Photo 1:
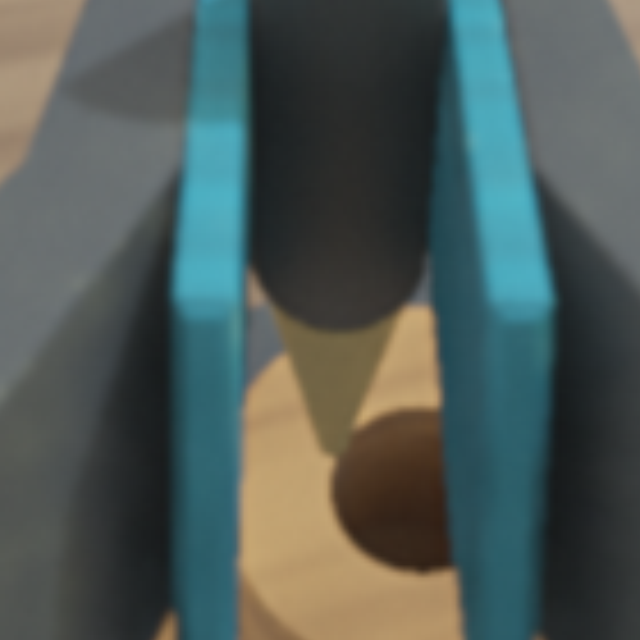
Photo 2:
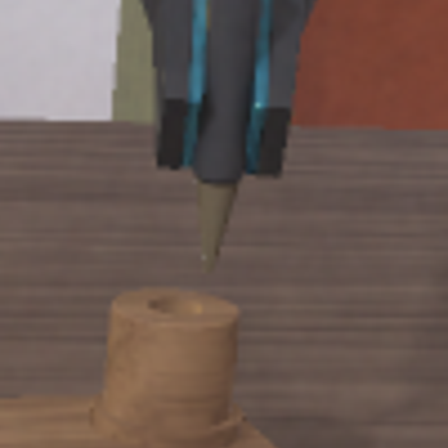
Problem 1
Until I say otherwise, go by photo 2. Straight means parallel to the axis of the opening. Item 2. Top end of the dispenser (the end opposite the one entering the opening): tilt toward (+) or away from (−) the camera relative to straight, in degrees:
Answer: 7°
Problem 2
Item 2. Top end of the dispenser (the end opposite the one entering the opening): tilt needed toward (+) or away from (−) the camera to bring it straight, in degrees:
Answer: -7°
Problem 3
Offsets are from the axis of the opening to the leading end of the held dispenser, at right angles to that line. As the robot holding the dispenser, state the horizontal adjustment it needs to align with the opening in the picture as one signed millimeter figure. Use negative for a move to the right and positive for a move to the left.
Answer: +4.9 mm
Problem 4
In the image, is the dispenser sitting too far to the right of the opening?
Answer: Yes
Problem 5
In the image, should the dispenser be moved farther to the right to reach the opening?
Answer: No
